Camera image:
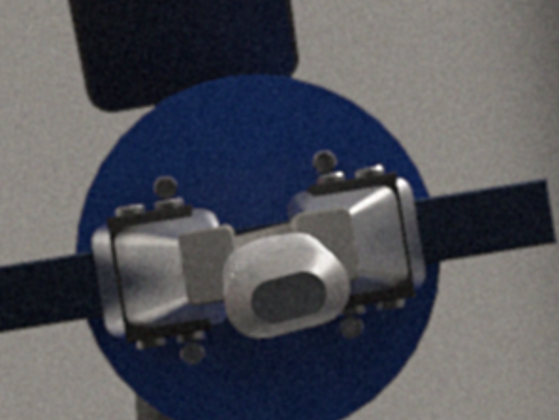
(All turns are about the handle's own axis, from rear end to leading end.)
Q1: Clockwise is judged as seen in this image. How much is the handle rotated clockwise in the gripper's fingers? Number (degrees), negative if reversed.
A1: -5

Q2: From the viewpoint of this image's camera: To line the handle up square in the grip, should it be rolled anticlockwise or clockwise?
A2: Clockwise

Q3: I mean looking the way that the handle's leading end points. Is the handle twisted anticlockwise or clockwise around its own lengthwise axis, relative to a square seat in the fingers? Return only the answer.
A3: Clockwise
